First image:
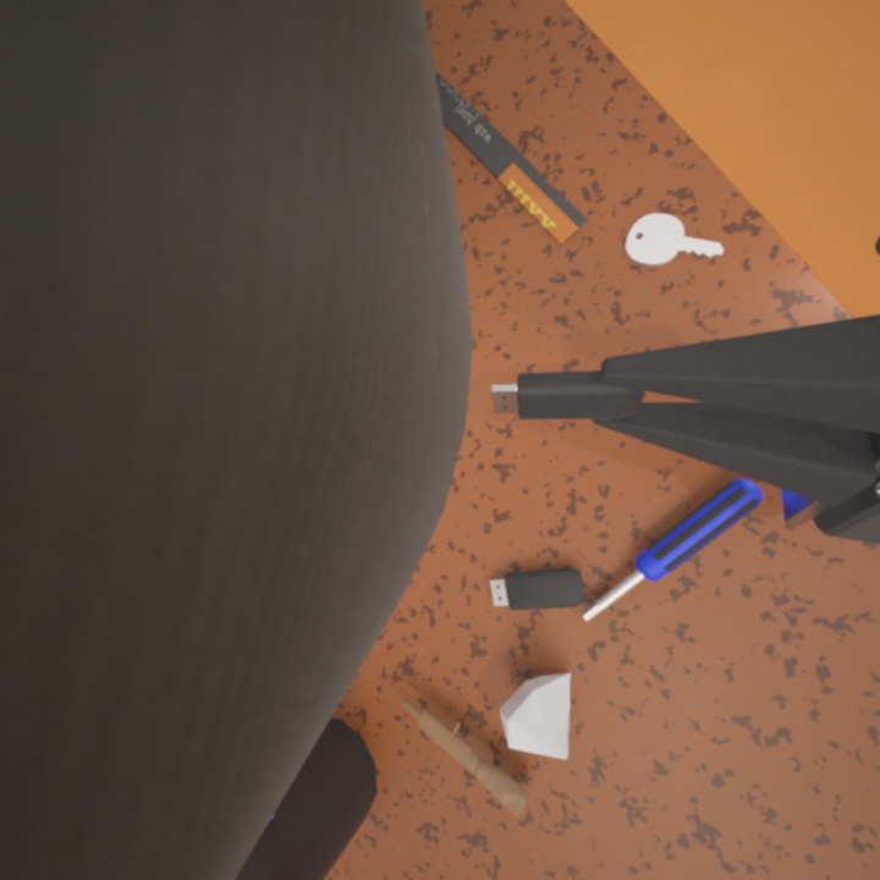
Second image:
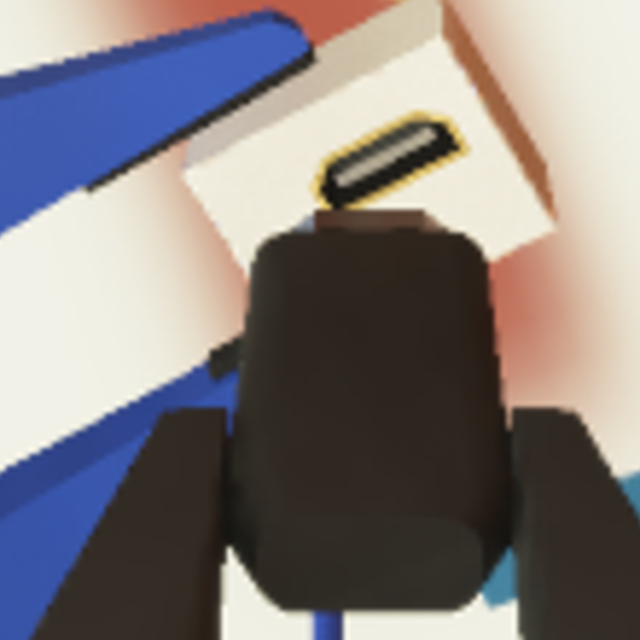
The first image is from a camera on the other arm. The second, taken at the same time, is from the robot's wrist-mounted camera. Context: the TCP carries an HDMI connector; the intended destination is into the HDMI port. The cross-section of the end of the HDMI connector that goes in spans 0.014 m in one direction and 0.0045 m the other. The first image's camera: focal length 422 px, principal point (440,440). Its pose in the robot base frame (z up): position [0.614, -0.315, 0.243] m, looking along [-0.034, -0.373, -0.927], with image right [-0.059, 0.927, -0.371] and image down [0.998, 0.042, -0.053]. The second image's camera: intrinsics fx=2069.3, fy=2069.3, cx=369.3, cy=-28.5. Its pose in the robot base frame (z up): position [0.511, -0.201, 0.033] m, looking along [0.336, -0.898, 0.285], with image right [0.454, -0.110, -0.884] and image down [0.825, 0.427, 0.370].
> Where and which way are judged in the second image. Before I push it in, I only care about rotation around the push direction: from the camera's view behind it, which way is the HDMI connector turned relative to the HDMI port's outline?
Clockwise
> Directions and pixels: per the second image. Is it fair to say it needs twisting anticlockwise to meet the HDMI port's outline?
Yes
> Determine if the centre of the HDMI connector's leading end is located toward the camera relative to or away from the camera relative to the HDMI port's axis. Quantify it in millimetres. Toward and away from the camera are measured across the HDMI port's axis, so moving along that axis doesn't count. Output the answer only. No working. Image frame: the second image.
Toward, 4.6 mm
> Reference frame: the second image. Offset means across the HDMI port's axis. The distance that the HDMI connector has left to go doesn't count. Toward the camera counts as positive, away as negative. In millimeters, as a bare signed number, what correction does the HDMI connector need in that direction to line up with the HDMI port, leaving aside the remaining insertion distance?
-4.6
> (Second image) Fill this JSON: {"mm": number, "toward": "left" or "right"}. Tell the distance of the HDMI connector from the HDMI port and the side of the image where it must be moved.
{"mm": 1.5, "toward": "right"}
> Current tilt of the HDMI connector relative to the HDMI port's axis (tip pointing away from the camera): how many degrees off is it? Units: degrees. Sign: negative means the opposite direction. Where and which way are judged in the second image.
0
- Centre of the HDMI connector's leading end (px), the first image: (493,397)
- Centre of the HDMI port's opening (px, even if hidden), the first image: (425,411)
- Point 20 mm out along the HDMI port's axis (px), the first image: (477,410)
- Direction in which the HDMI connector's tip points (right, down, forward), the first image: [-0.97, 0.00, 0.23]
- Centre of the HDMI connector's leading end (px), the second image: (369,232)
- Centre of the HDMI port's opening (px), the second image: (384,161)
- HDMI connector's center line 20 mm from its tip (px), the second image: (369,344)
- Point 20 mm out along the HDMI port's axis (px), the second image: (386,250)
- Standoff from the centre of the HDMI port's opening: 25.6 mm
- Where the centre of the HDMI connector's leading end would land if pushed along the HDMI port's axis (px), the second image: (369,119)
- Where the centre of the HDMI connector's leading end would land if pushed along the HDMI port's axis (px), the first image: (425,399)
